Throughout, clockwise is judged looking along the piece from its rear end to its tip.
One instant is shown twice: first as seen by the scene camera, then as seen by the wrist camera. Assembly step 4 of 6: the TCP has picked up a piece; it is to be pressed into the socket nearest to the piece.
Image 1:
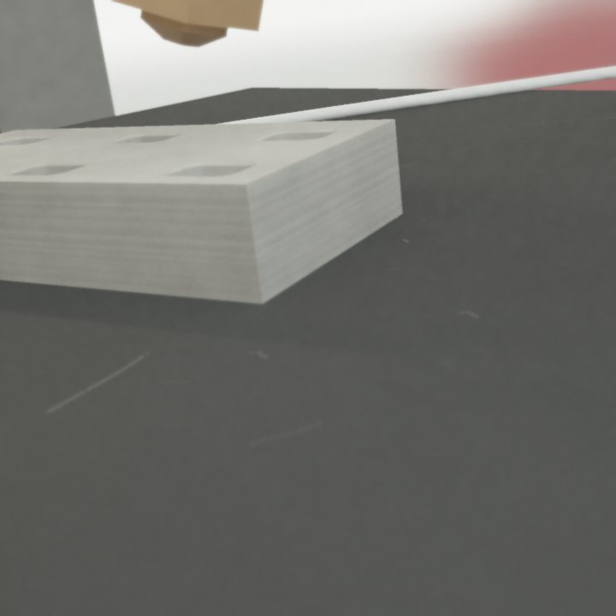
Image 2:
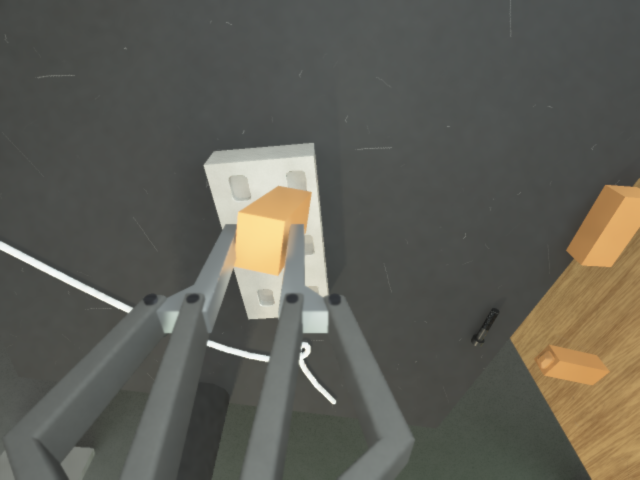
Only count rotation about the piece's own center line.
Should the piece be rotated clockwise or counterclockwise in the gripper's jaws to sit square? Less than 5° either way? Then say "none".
Counterclockwise

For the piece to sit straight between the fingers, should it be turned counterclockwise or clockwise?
Counterclockwise
